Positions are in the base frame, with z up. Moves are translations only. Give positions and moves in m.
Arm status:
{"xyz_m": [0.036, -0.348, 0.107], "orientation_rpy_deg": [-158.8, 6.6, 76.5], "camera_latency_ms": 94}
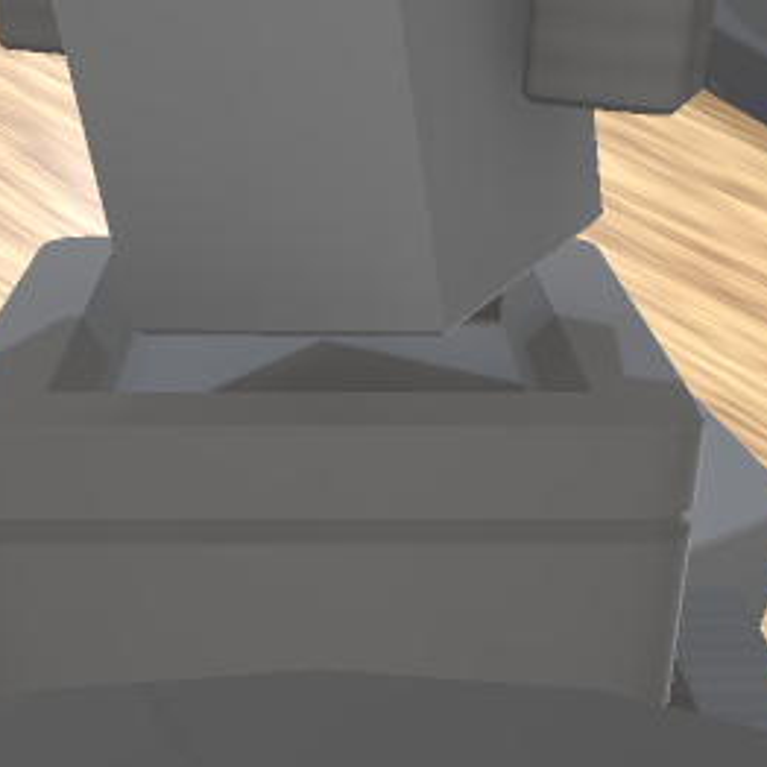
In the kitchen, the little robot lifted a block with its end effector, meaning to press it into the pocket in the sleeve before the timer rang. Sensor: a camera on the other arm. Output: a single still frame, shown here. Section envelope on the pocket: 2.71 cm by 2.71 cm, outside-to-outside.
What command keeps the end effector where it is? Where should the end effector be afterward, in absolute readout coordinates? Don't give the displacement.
[0.036, -0.348, 0.107]

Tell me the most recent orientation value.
[-158.8, 6.6, 76.5]
